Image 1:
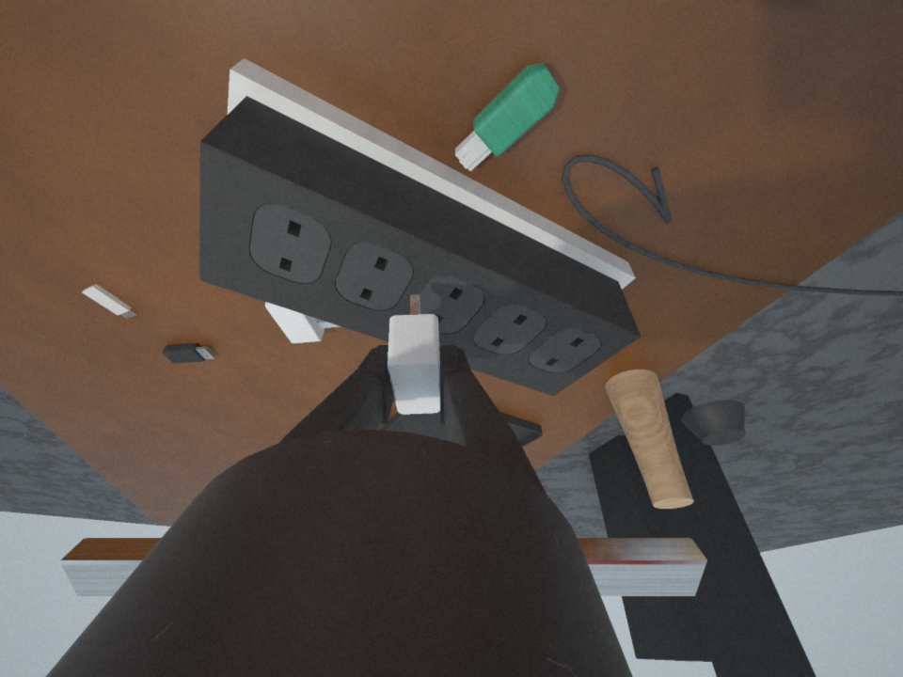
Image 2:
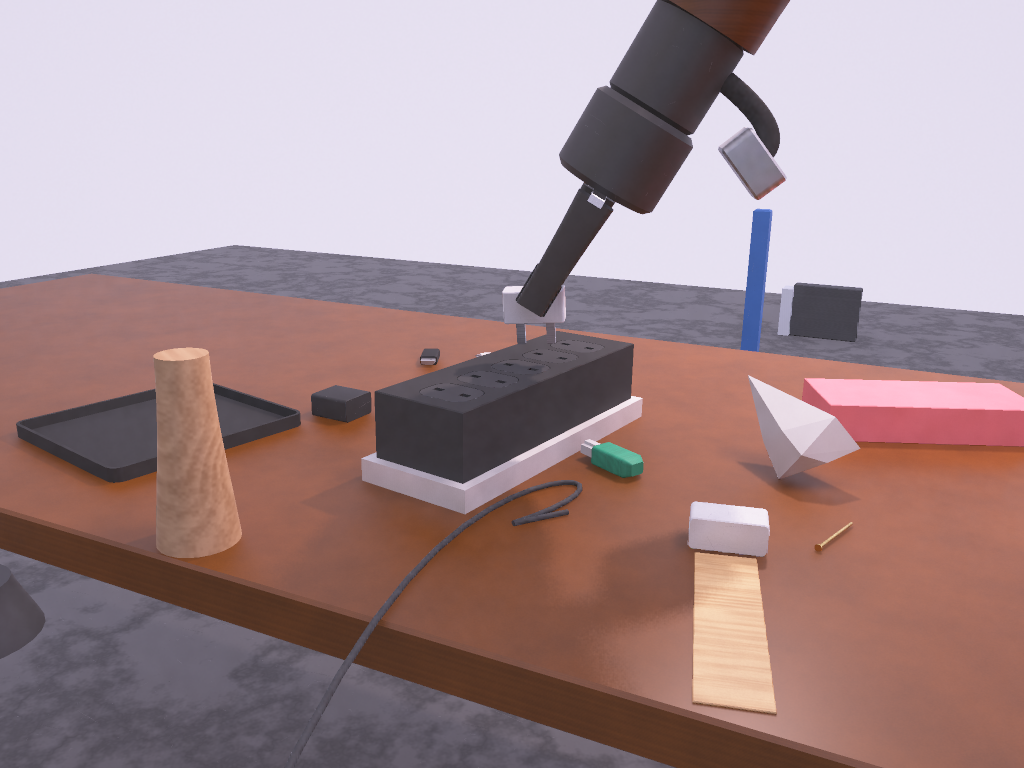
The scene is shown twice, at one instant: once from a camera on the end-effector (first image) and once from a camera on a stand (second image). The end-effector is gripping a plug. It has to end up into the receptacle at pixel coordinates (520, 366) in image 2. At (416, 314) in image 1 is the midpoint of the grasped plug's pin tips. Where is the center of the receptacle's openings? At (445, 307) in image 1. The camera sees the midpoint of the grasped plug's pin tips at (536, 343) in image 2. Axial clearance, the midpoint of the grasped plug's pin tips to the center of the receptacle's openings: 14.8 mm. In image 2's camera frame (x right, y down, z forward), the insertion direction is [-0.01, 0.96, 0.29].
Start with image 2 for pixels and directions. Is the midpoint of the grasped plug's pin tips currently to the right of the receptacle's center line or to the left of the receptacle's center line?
right
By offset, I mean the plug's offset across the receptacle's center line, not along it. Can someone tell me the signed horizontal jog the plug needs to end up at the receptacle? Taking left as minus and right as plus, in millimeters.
-11 mm
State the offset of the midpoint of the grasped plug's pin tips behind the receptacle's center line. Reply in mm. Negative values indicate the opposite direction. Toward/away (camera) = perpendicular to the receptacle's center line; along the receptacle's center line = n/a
13
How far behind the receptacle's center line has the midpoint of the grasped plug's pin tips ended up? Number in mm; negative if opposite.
13
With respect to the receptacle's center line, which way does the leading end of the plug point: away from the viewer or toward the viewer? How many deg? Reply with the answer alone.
3° away
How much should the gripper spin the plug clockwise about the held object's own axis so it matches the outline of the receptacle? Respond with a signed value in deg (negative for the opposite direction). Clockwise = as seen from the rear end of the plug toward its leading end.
27
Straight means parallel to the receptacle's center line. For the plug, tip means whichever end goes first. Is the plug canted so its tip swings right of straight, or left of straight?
Right
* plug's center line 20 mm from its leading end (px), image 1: (416, 348)
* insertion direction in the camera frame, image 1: [0.02, -0.77, 0.63]
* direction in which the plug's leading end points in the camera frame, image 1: [-0.04, -0.82, 0.58]
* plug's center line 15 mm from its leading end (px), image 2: (535, 323)
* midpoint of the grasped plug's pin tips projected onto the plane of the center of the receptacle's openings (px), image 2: (536, 362)
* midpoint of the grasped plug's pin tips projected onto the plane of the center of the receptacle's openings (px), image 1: (418, 293)
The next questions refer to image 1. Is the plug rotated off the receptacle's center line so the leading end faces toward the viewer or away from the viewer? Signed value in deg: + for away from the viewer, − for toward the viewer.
-4
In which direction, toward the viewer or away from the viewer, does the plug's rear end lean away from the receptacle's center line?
away
